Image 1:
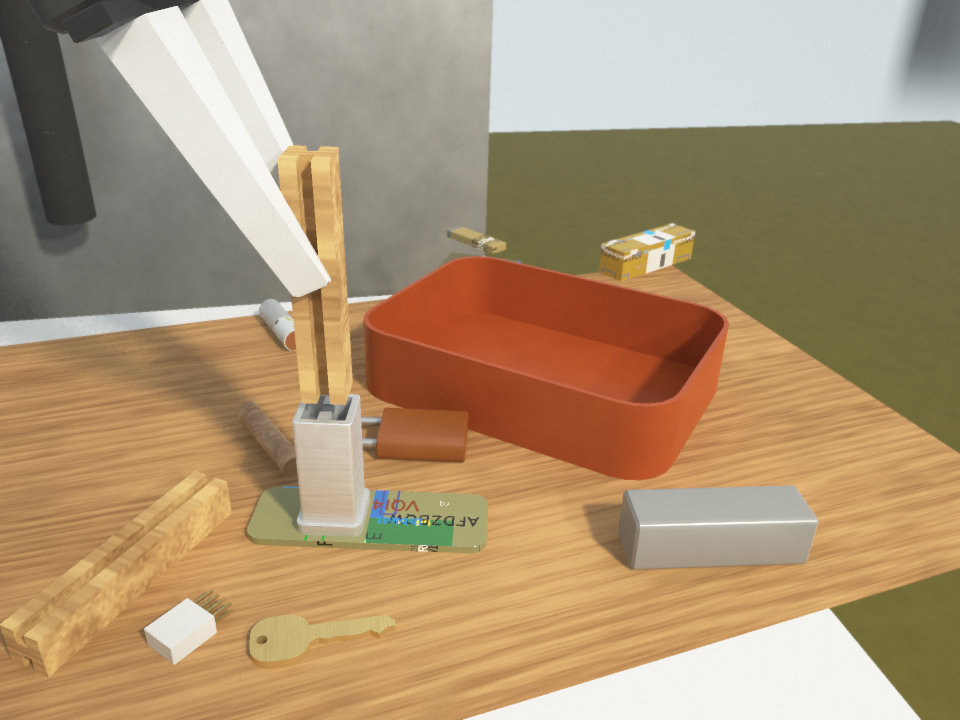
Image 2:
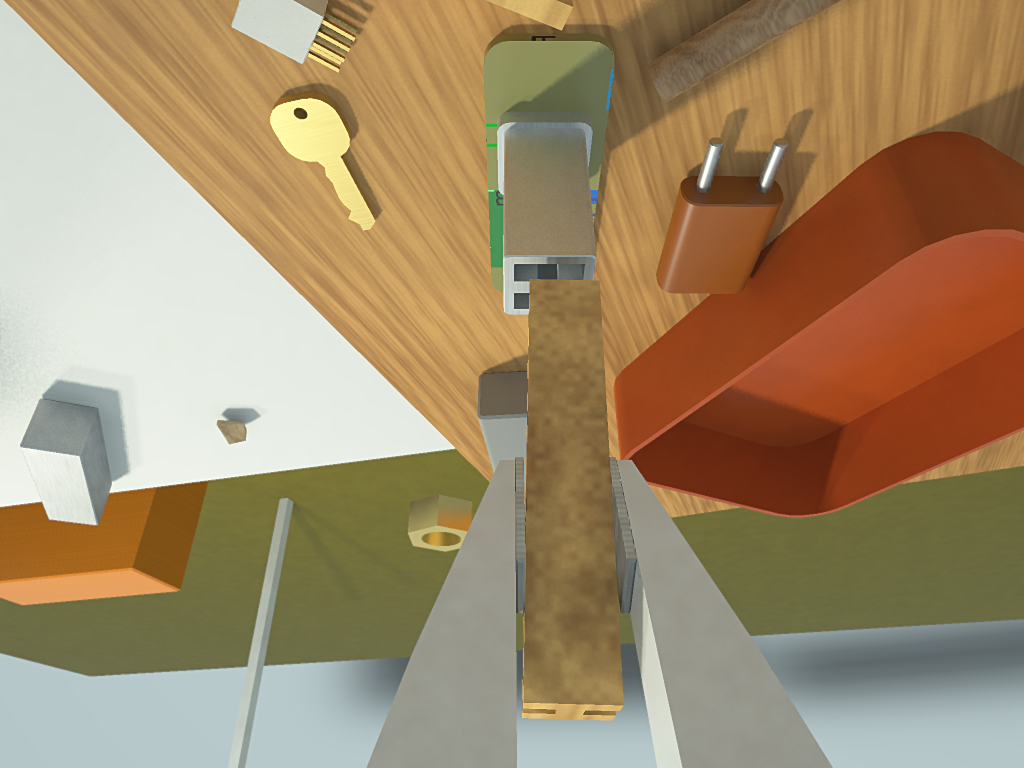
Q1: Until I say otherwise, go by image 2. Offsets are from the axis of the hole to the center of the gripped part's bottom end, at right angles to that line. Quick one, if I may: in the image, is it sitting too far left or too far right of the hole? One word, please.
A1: right
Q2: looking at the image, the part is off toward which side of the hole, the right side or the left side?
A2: the right side
